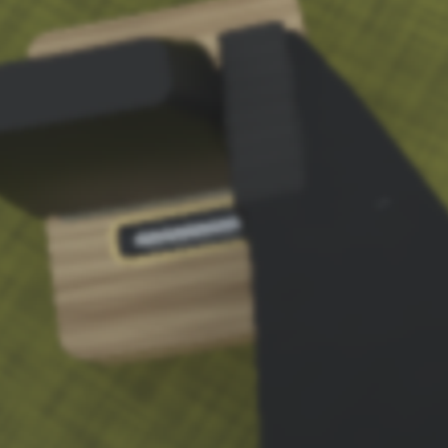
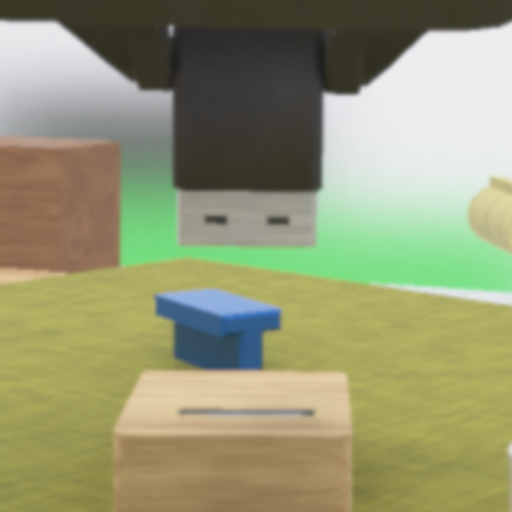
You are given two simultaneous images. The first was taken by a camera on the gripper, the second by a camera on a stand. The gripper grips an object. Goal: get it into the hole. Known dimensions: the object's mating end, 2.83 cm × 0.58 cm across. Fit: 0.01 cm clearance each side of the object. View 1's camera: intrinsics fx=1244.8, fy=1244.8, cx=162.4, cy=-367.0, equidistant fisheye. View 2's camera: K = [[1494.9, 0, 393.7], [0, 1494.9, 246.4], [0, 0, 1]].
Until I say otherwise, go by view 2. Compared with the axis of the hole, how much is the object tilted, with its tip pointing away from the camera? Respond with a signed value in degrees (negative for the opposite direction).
0.0
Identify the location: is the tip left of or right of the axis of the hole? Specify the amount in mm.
left, 0.1 mm
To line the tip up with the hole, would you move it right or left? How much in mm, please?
right, 0.1 mm
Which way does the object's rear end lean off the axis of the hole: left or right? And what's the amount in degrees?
right, 0.2°
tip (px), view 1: [157, 187]
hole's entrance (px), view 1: [204, 228]
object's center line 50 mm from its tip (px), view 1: [52, 88]
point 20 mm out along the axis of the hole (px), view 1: [179, 206]
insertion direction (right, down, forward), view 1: [0.20, 0.59, 0.78]
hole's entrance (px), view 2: [246, 412]
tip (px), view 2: [247, 245]
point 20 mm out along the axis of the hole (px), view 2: [247, 317]
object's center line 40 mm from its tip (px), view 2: [249, 47]
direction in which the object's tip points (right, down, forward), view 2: [-0.02, 0.99, 0.14]
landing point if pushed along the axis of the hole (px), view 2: [246, 412]
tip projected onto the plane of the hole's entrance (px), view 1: [203, 228]
